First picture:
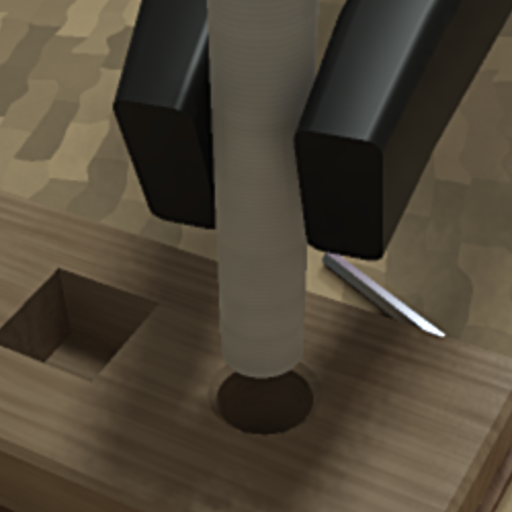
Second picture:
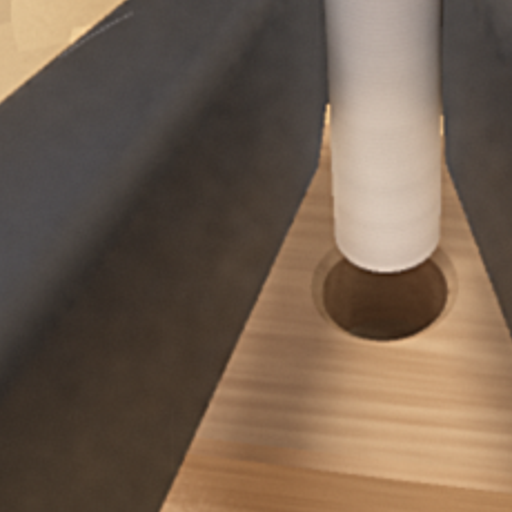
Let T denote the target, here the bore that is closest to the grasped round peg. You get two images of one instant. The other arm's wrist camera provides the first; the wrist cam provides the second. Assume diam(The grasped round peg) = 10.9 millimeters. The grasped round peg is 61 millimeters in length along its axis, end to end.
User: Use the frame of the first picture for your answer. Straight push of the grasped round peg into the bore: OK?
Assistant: Yes. It's lined up and straight, so guide it straight in.

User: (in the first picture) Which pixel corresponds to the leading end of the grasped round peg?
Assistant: [262, 348]

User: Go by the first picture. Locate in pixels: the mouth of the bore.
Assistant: [264, 393]

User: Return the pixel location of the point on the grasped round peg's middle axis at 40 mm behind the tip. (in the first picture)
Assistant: [262, 63]

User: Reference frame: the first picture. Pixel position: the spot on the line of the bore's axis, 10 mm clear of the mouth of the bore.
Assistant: [264, 340]

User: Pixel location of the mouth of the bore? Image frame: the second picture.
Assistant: [385, 284]

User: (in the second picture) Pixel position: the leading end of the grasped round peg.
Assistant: [387, 231]

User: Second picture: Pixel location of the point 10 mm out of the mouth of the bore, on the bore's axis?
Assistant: [383, 220]

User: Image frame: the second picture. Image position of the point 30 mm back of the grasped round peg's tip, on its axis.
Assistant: [383, 8]

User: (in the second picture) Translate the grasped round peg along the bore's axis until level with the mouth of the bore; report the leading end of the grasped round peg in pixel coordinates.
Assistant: [388, 284]

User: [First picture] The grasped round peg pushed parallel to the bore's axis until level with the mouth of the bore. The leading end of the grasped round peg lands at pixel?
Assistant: [262, 392]

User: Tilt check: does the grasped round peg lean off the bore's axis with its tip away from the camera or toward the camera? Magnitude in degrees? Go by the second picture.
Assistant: 0.0°

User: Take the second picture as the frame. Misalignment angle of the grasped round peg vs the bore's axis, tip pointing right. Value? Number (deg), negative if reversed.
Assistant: 0.0
